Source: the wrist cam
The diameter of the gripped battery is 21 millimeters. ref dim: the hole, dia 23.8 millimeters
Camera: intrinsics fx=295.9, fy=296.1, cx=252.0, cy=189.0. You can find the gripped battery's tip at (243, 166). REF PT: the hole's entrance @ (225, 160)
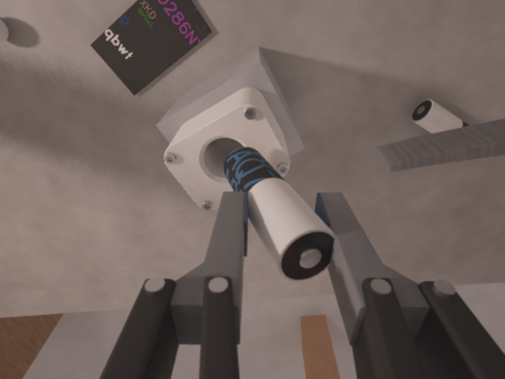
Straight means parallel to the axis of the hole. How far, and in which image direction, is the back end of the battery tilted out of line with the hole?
18° to the right

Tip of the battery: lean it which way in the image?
Right

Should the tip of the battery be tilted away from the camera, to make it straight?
No

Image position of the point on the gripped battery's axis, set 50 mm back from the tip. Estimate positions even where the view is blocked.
(283, 221)

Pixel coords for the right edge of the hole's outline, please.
(247, 163)

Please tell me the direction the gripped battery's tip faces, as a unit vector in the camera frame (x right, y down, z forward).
[-0.32, -0.47, 0.83]

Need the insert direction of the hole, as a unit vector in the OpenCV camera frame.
[0.01, -0.51, 0.86]

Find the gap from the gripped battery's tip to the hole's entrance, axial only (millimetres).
6.7 mm

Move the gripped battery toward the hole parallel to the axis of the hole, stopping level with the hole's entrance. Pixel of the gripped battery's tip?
(243, 160)

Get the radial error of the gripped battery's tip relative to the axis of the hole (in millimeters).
9.7 mm

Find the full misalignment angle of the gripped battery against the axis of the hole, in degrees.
19°
